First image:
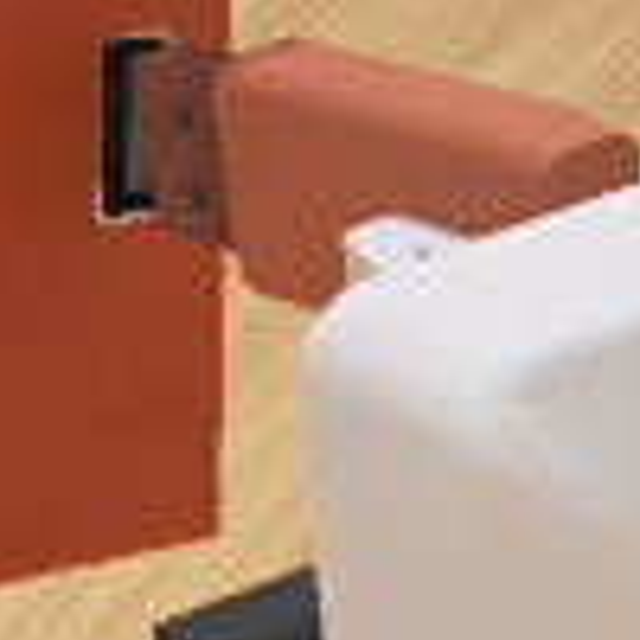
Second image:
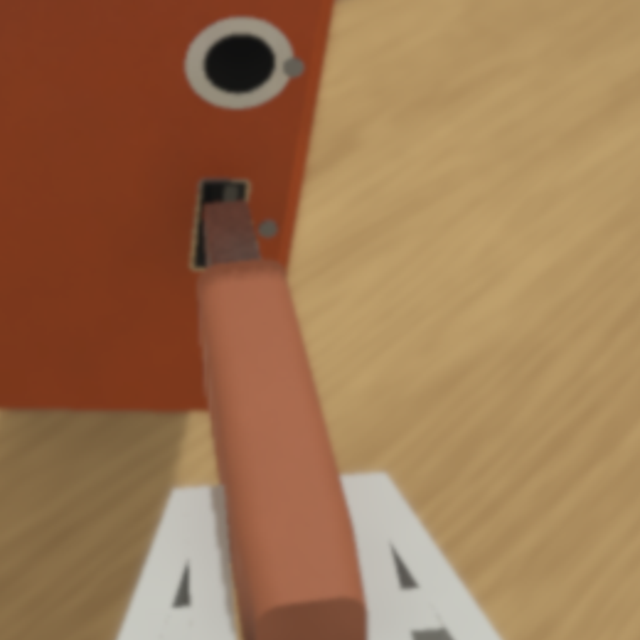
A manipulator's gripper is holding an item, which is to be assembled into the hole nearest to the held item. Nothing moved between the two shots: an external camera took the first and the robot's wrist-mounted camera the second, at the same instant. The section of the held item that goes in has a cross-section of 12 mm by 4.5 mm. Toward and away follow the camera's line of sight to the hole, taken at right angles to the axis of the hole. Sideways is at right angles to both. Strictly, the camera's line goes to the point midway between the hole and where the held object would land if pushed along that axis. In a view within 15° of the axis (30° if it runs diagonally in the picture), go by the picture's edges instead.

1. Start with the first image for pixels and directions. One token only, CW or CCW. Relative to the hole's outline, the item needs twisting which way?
CW
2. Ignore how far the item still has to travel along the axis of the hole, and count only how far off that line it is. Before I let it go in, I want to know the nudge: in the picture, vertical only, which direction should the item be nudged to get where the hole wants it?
Down
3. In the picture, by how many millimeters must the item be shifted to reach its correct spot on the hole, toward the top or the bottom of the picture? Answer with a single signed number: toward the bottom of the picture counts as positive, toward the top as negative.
+0.6 mm
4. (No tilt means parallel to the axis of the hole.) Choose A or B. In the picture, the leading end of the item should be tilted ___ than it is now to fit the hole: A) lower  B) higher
B
